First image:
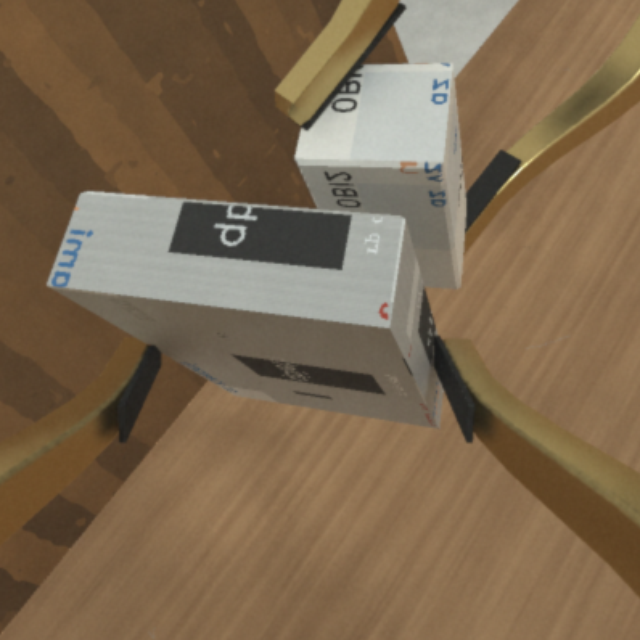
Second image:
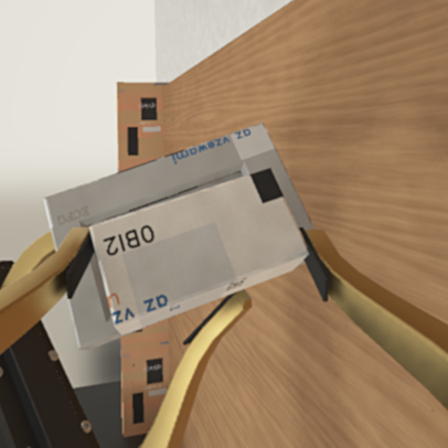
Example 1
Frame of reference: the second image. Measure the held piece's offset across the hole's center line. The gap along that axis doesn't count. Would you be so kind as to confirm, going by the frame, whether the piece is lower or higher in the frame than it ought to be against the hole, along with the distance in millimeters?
Lower, 10 mm
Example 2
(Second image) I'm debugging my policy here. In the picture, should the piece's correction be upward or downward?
Upward
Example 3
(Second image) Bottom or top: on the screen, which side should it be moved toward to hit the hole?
top
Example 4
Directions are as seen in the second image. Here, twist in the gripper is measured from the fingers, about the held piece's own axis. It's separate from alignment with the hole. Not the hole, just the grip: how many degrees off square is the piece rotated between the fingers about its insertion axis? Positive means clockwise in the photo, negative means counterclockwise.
-21°
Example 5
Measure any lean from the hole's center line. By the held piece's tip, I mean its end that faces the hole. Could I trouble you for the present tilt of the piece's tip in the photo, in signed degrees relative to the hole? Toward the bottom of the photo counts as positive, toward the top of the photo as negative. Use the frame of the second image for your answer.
+3°
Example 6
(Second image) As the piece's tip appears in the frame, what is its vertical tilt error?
Tip tilted down
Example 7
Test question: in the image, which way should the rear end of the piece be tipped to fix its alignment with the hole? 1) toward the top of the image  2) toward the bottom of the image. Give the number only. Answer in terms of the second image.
2
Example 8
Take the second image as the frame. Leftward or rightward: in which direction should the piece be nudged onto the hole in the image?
Leftward
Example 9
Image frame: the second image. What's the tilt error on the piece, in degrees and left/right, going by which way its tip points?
3° left
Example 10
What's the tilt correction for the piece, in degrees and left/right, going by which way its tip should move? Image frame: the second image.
3° right
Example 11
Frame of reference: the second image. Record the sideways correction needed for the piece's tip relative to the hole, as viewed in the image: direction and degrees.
Right, 3°
